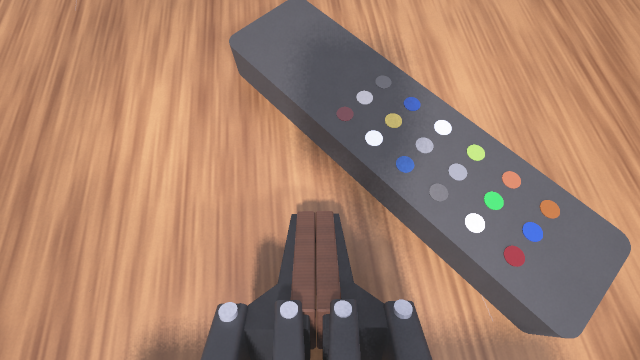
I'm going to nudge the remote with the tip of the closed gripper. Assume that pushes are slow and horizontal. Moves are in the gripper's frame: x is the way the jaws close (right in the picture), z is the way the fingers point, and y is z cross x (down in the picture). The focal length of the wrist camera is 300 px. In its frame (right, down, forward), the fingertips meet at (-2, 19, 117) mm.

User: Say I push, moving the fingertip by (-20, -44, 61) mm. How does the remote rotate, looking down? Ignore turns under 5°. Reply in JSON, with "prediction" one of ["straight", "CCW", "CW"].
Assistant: {"prediction": "CW"}

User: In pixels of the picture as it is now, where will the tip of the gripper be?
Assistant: (273, 76)

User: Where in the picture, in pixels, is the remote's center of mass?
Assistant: (395, 138)

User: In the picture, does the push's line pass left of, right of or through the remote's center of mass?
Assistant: Left of it
